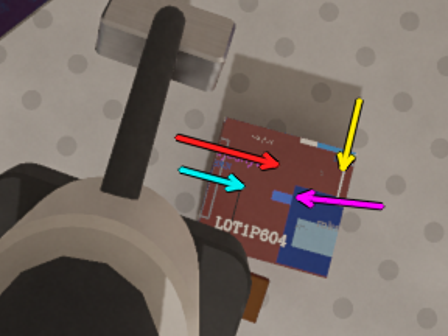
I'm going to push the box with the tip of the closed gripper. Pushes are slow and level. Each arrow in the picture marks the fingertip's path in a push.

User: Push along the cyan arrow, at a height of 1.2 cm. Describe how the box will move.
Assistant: It slides along with almost no turn.

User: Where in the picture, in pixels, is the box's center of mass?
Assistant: (273, 194)

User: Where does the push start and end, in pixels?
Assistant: From (181, 169) to (241, 186)
